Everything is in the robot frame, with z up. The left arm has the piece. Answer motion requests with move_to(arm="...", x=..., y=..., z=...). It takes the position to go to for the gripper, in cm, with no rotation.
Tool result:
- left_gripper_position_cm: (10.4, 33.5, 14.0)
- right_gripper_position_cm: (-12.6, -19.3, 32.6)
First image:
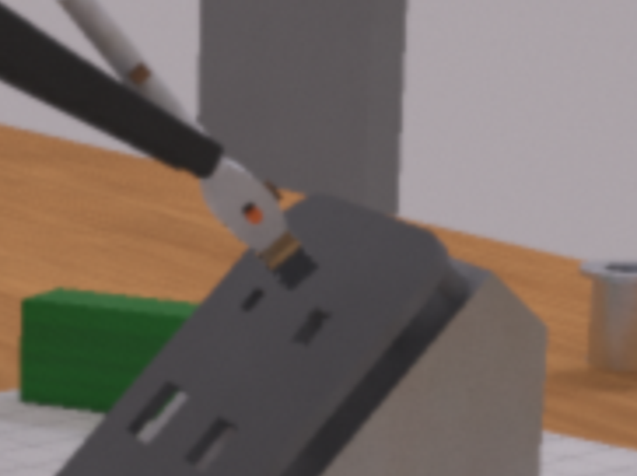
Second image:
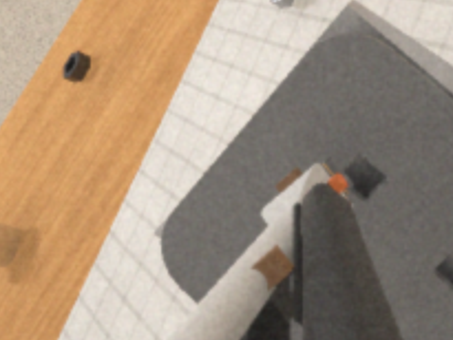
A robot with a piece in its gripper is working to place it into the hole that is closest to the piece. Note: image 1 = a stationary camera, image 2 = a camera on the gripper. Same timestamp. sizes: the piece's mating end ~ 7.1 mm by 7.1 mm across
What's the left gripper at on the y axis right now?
33.5
